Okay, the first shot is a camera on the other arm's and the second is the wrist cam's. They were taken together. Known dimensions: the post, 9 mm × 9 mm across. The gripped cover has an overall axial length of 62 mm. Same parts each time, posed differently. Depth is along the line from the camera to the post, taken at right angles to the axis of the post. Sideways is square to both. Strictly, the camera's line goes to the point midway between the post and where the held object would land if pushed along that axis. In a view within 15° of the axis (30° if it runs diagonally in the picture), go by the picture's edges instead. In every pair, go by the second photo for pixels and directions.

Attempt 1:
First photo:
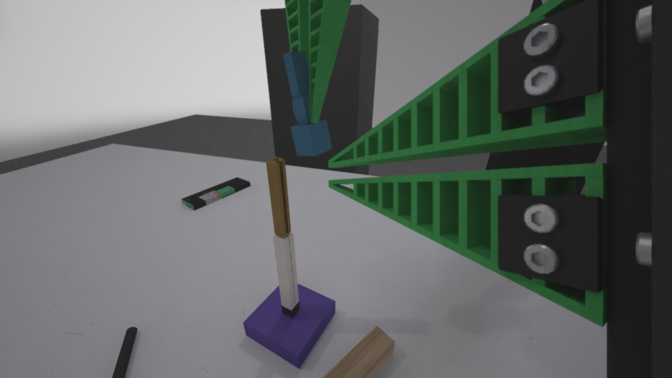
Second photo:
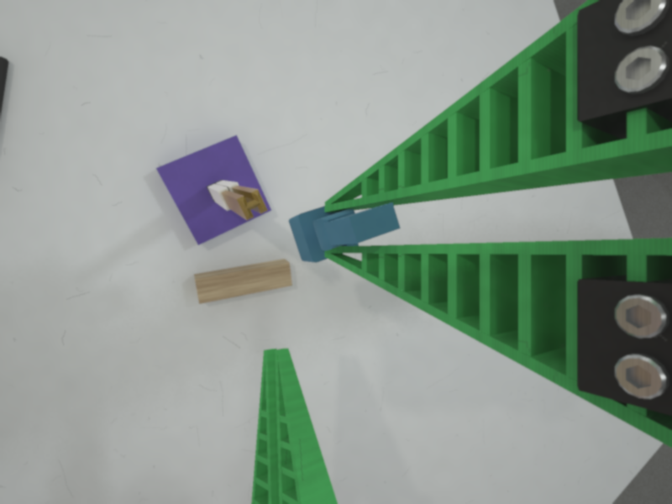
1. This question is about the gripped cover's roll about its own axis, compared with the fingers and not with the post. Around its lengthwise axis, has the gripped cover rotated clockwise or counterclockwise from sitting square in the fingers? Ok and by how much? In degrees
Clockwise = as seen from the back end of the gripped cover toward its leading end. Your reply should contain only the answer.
Counterclockwise, 19°
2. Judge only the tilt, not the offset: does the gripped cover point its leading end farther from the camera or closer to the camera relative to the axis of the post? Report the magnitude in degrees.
Farther, 9°
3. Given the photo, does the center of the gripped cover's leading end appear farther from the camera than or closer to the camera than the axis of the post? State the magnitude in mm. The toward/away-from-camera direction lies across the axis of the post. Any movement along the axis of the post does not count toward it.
Farther, 26.7 mm
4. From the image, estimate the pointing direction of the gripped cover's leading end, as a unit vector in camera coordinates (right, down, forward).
[-0.29, 0.00, 0.96]

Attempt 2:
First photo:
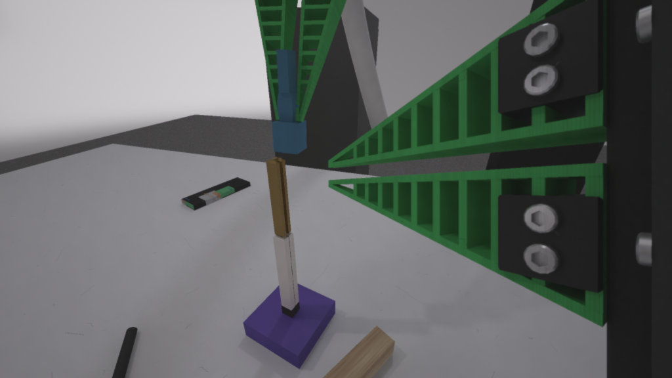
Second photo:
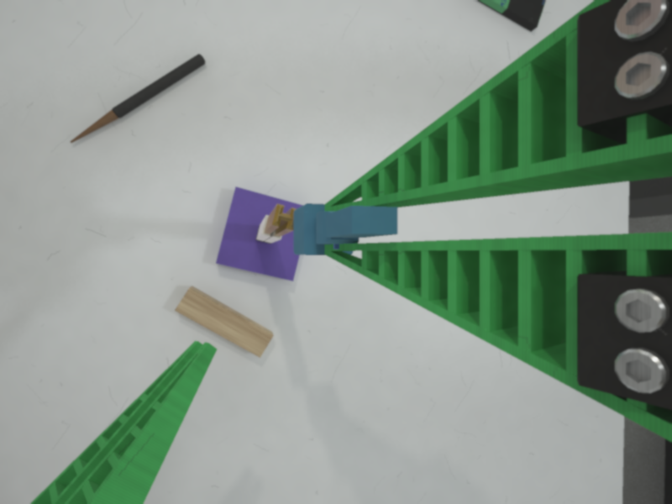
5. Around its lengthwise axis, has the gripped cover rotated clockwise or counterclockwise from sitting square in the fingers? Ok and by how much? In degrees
0°
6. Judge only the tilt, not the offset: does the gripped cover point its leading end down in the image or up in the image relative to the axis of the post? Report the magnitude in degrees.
0°
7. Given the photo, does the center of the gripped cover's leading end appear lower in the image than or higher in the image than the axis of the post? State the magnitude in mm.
Lower, 6.3 mm
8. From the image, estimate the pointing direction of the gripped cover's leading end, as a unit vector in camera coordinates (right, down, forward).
[-0.29, 0.00, 0.96]

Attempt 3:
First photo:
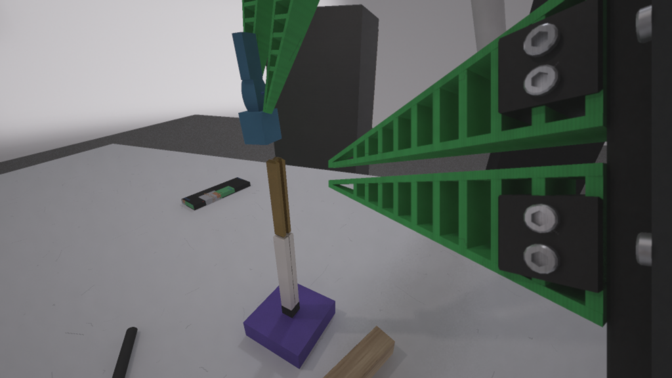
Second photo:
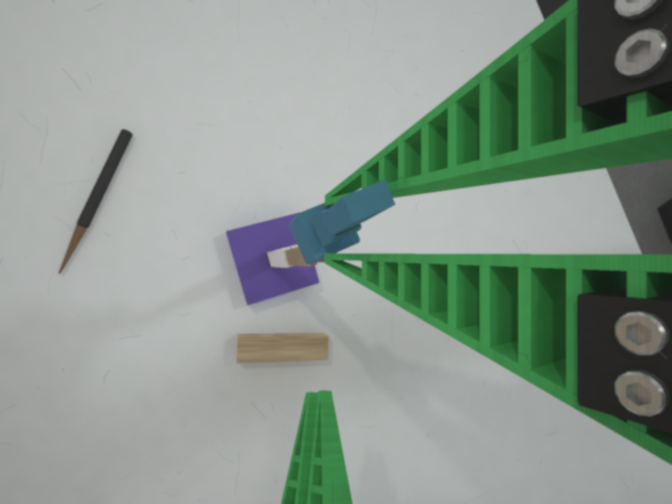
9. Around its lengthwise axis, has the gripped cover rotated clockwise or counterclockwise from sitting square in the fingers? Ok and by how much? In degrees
Counterclockwise, 23°
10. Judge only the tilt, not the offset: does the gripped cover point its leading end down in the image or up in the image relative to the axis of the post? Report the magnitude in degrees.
Down, 4°
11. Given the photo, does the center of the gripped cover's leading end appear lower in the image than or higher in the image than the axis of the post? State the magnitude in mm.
Higher, 6.6 mm
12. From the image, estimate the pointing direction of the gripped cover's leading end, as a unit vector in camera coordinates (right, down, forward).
[-0.25, 0.10, 0.96]

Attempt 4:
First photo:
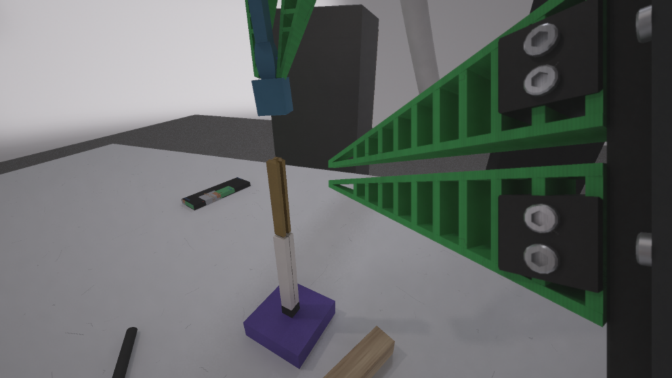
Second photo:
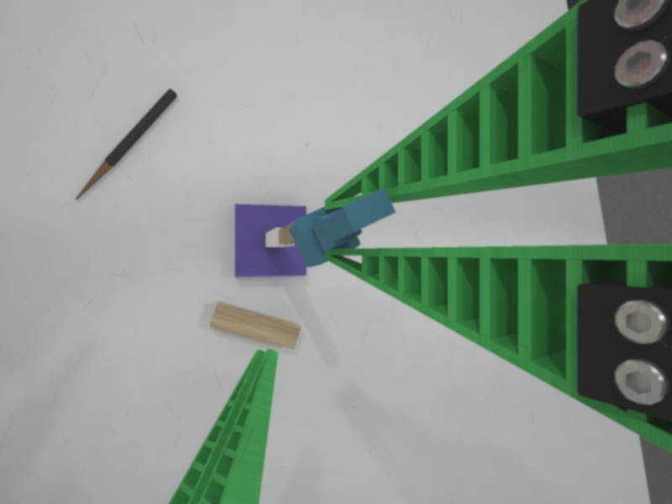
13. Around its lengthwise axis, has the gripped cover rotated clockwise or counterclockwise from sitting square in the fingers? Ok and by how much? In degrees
Counterclockwise, 25°
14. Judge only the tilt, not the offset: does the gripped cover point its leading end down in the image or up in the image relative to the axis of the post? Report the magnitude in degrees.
Down, 5°
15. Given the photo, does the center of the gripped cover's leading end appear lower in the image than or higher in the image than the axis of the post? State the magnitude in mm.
Lower, 4.5 mm
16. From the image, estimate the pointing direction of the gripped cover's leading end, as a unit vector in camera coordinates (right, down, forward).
[-0.26, 0.09, 0.96]

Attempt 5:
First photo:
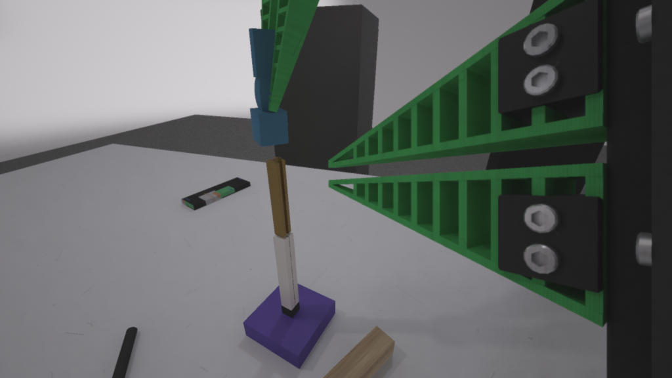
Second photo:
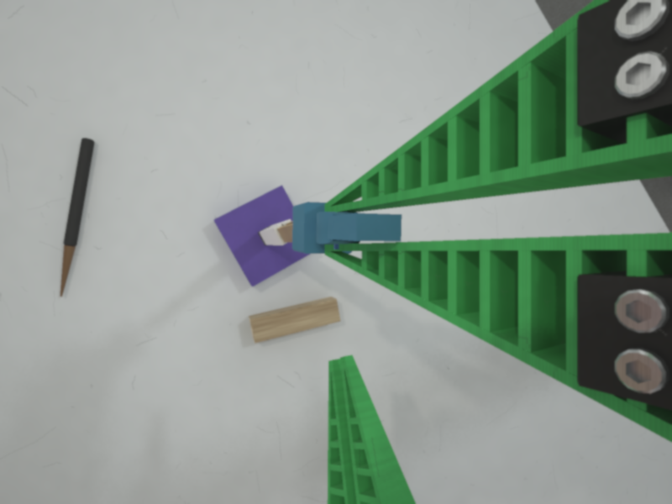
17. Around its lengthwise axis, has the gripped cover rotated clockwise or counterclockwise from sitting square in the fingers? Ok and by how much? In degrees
0°
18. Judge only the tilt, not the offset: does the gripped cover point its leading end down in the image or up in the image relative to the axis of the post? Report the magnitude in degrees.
Up, 2°
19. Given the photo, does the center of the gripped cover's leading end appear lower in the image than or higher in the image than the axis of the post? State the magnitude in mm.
Lower, 0.9 mm
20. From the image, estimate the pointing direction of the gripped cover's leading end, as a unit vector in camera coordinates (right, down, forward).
[-0.31, -0.05, 0.95]
